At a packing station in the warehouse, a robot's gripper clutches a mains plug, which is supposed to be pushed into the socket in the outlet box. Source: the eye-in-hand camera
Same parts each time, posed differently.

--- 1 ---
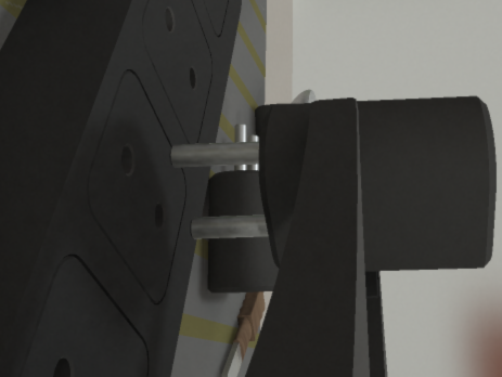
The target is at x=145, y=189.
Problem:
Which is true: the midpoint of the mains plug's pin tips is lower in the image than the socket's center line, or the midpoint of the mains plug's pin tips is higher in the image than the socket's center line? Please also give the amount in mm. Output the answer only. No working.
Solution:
lower, 1 mm
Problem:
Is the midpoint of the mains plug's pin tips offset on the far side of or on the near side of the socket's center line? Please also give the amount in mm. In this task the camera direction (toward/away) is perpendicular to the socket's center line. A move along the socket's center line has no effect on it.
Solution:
far side, 2 mm
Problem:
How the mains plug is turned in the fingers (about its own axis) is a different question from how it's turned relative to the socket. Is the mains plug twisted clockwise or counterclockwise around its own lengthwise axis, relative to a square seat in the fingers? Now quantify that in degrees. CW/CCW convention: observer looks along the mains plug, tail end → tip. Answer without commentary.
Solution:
clockwise, 13.2°
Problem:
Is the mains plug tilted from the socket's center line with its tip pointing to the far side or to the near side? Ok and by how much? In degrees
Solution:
near side, 1.7°

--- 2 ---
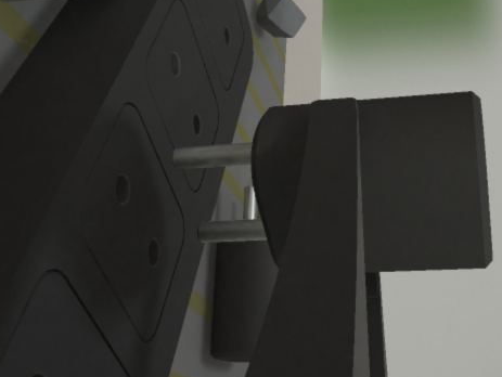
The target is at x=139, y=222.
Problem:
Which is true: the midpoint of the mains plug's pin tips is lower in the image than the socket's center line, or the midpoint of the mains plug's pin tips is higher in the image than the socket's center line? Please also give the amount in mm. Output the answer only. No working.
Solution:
higher, 5 mm
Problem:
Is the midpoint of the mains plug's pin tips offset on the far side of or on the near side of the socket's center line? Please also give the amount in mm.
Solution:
far side, 4 mm
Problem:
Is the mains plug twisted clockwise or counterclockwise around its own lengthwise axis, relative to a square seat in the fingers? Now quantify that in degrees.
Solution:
clockwise, 17.0°
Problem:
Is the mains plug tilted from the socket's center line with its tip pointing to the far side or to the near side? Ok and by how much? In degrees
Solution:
far side, 2.9°

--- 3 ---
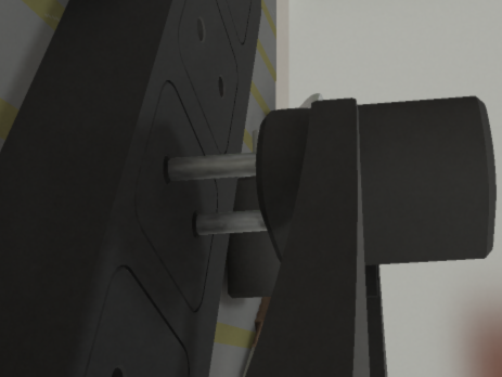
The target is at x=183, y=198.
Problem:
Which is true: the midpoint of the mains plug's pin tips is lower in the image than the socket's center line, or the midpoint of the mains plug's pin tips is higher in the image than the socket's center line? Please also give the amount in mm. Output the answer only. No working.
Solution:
0 mm
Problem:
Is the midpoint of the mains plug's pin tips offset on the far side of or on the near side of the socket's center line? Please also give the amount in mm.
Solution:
0 mm
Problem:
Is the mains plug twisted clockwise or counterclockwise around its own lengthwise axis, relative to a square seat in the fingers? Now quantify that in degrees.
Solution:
0.0°
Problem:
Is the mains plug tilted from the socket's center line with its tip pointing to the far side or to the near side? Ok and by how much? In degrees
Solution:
0.0°

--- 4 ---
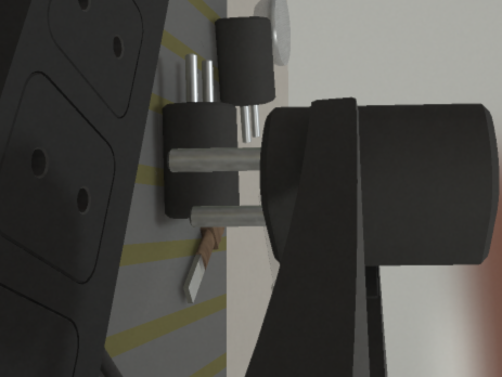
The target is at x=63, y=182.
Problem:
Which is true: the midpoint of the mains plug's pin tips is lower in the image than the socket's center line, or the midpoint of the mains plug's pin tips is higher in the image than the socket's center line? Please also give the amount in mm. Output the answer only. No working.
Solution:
lower, 2 mm
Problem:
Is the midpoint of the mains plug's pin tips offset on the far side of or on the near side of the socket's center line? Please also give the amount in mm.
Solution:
near side, 2 mm
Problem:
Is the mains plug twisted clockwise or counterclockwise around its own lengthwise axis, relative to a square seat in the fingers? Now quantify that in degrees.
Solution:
0.0°
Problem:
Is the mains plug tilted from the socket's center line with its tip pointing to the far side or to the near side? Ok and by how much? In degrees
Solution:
near side, 3.5°

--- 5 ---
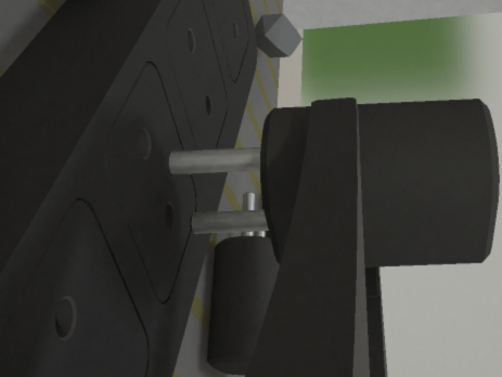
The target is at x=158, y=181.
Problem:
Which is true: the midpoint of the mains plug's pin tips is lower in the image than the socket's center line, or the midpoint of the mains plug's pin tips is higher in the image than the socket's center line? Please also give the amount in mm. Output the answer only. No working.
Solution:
lower, 3 mm
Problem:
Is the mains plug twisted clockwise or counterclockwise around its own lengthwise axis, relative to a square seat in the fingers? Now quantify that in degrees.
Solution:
clockwise, 3.3°
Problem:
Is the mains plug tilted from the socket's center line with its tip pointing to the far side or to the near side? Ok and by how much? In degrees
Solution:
near side, 2.8°

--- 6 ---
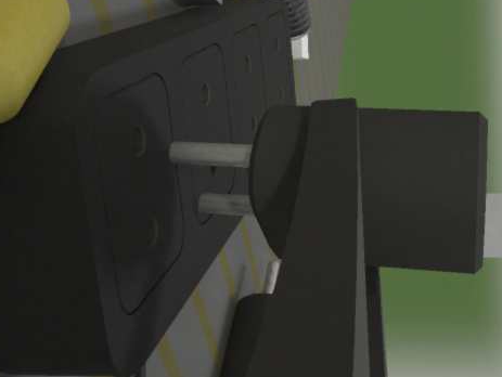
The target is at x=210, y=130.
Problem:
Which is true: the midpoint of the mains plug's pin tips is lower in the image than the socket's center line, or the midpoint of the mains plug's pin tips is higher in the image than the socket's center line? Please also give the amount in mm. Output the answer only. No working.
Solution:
lower, 11 mm
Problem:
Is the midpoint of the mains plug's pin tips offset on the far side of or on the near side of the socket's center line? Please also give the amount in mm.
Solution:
near side, 32 mm
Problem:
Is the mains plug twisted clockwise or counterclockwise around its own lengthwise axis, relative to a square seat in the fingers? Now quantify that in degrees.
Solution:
counterclockwise, 3.7°
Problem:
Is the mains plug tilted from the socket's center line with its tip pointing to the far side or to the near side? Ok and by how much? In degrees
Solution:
far side, 3.2°

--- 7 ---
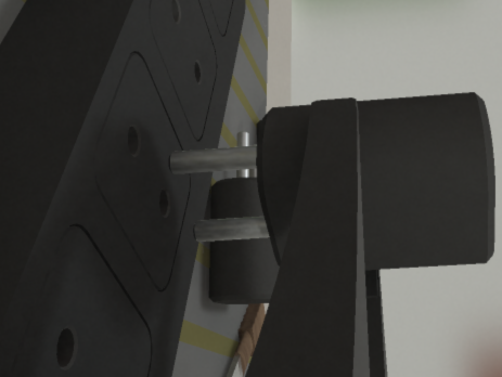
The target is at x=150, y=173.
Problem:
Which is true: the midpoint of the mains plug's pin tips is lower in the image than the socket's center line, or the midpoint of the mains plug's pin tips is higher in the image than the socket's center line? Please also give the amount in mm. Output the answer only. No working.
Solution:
lower, 5 mm
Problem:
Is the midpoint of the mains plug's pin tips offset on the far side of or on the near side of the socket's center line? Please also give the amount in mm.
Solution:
far side, 4 mm
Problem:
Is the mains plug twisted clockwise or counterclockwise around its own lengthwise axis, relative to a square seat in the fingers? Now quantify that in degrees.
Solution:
clockwise, 10.6°
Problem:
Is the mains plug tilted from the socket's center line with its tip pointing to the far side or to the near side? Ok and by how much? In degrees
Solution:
0.0°

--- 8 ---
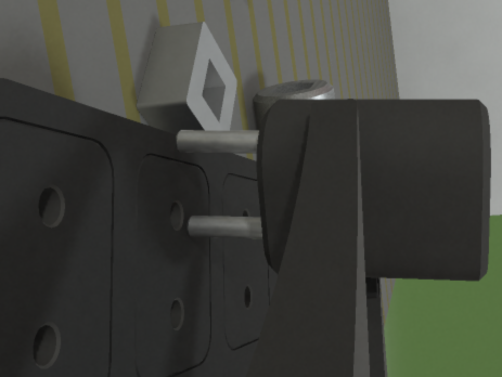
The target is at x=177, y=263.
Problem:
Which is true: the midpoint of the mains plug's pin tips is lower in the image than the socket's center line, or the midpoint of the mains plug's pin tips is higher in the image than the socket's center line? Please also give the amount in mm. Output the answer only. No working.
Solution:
higher, 16 mm
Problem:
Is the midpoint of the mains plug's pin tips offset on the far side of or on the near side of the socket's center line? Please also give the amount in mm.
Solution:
far side, 1 mm
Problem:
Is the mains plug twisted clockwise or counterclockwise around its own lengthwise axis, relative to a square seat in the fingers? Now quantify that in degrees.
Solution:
clockwise, 28.1°
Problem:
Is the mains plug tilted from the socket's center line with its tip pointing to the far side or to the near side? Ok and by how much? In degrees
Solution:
near side, 3.9°
